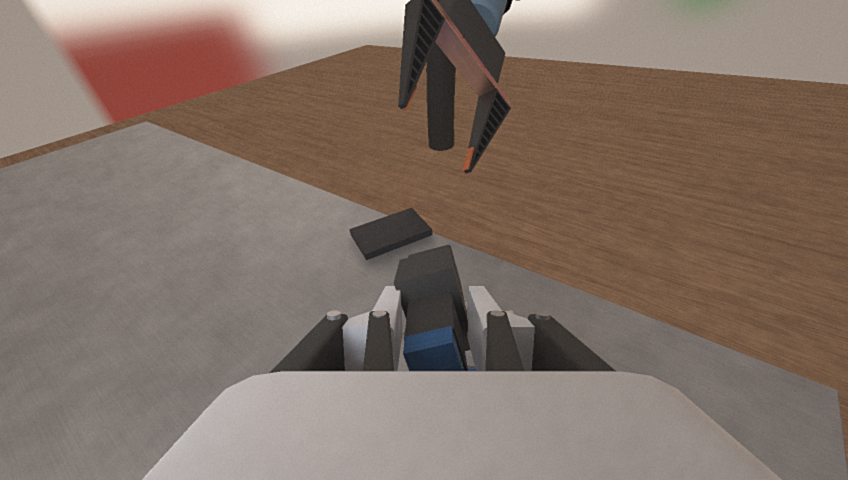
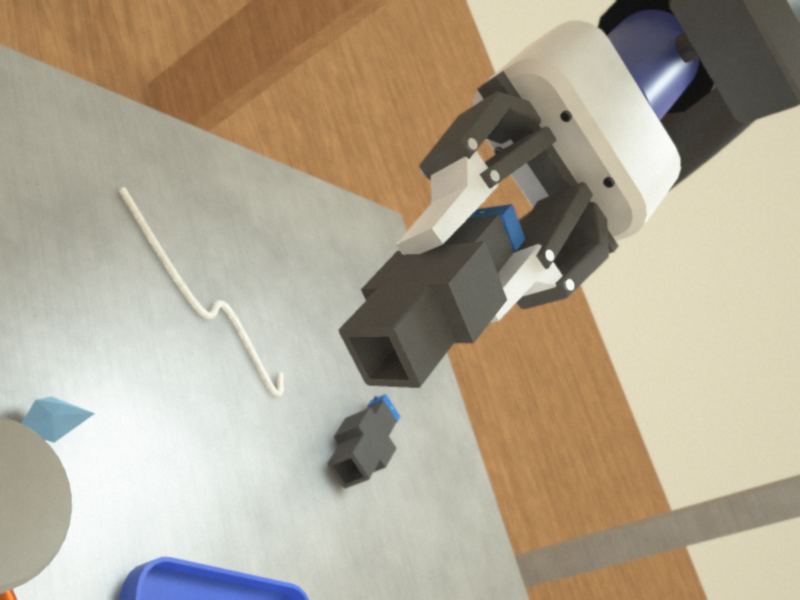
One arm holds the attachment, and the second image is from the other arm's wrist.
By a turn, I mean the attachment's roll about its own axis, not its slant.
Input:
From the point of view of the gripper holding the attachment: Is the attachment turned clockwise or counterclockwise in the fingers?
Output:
Counterclockwise

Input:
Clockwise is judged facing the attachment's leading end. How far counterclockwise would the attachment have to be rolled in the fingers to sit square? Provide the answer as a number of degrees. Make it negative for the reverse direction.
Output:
16

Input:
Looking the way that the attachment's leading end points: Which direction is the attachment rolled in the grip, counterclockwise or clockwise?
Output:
Counterclockwise
